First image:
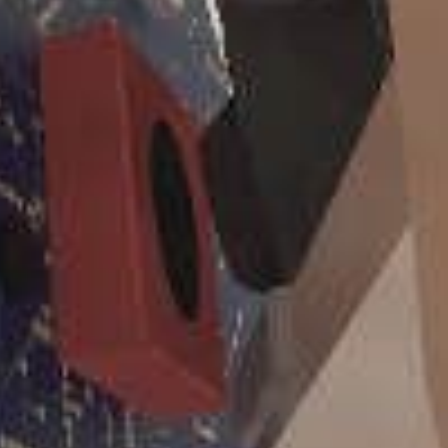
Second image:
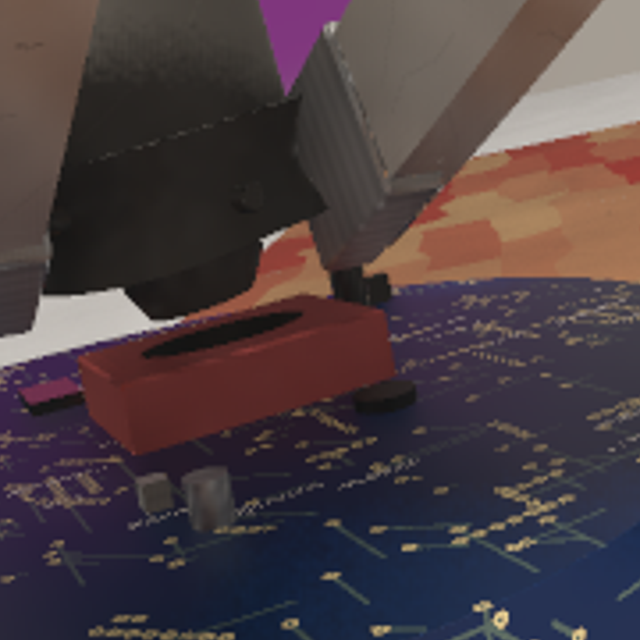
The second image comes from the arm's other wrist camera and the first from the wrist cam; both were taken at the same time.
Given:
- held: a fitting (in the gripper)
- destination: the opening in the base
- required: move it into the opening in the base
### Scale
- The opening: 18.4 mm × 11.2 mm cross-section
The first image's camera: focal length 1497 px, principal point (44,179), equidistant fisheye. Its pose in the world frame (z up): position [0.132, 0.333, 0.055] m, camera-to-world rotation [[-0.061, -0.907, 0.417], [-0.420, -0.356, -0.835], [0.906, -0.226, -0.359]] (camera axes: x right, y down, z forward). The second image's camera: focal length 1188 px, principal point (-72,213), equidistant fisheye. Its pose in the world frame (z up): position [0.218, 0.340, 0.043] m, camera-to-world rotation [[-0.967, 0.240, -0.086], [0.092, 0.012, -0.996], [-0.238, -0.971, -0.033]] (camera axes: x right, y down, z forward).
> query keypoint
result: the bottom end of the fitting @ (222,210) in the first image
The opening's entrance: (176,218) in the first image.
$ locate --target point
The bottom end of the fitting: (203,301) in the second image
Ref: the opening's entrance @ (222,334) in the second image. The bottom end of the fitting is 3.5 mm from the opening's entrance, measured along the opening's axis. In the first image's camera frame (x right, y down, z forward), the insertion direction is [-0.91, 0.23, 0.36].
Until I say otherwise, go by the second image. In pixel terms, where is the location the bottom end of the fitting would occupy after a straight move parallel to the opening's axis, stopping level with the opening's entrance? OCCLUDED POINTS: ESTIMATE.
(210,333)
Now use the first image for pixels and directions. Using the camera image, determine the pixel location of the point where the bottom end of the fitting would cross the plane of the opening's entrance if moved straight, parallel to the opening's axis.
(183,219)
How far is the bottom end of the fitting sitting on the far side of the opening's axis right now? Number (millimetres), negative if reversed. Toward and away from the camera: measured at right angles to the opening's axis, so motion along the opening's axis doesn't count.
2.2
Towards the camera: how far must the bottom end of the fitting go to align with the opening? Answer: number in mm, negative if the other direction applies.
2.2
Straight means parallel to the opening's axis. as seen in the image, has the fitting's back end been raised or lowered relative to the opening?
it's been raised.
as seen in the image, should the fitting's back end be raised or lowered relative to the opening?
it should be lowered.
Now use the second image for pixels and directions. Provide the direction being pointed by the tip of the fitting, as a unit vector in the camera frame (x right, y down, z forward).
[0.28, 0.96, 0.05]
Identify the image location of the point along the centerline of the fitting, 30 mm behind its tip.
(128,26)
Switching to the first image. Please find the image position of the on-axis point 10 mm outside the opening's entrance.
(289,191)
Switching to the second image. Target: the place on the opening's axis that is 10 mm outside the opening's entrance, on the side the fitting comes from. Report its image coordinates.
(202,241)
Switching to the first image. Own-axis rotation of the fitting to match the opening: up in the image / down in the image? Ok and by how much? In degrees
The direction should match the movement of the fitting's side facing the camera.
up, 24.2 deg
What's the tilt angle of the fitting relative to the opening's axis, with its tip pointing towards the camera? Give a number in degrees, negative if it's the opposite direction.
0.2
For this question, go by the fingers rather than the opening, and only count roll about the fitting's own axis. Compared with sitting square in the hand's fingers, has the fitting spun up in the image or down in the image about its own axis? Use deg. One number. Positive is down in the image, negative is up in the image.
24.0
